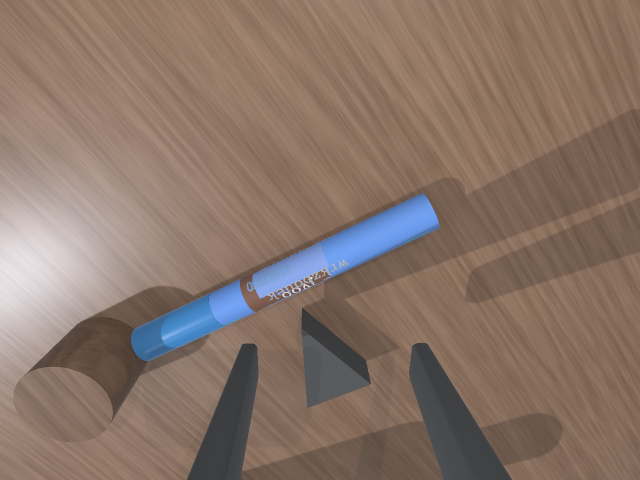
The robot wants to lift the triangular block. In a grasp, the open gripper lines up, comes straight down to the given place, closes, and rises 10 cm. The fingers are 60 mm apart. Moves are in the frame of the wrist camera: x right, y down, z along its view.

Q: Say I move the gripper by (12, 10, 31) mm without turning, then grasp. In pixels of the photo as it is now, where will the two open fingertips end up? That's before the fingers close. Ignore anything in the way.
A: (294, 361) and (421, 361)

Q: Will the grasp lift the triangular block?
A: Yes.
